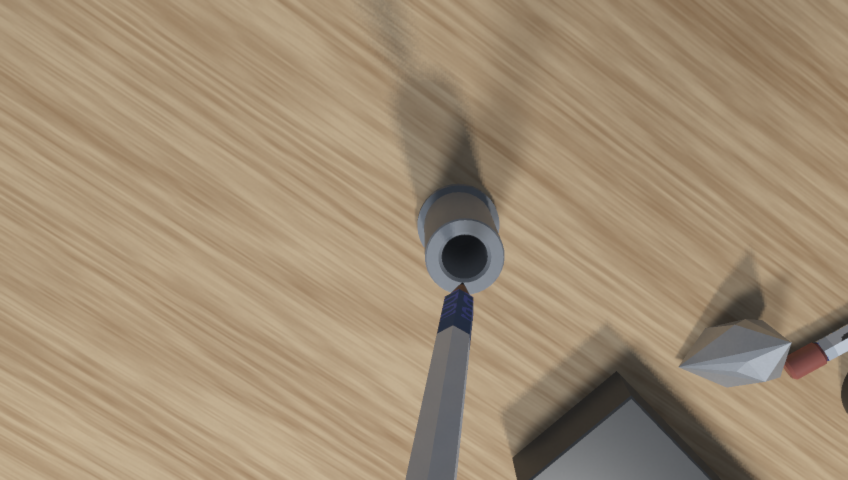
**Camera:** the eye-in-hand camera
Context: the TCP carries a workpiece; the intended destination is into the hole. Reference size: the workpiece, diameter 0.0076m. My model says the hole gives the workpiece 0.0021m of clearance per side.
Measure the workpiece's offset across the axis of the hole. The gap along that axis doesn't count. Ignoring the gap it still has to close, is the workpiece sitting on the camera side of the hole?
No
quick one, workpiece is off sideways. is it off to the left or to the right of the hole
to the left
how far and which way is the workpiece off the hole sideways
1.8 mm left
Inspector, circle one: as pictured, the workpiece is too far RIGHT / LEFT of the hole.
Left
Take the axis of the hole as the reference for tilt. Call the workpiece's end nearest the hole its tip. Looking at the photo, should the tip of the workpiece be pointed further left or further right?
It should be pointed further left.
